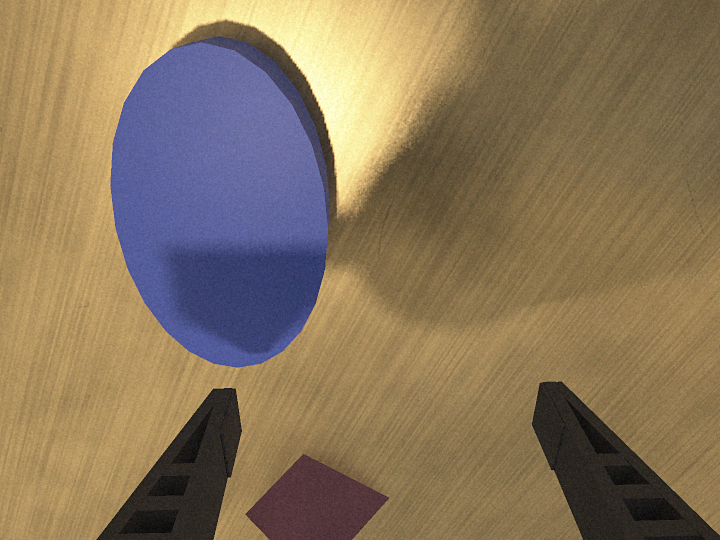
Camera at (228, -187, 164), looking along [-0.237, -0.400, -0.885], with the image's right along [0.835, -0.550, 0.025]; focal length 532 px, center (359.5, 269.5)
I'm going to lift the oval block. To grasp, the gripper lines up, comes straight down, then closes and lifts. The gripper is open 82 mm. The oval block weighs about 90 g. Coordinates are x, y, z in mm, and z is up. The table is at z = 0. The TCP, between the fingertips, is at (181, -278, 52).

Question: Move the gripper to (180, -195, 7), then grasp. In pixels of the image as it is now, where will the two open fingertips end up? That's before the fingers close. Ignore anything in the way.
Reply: (78, 121) and (364, 118)

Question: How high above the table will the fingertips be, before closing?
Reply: 7 mm

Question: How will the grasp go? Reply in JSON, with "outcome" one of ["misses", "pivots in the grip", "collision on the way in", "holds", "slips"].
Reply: {"outcome": "holds"}
